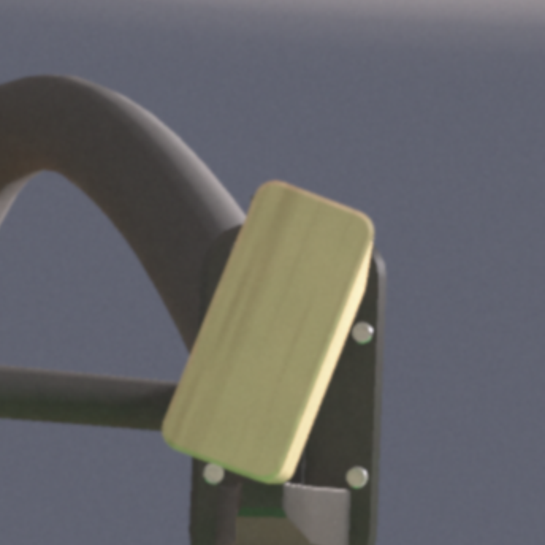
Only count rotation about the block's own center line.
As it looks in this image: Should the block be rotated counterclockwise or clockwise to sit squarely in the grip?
Counterclockwise
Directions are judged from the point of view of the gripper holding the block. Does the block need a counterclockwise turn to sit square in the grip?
No
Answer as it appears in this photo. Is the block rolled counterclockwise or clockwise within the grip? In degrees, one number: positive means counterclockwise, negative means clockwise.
-19
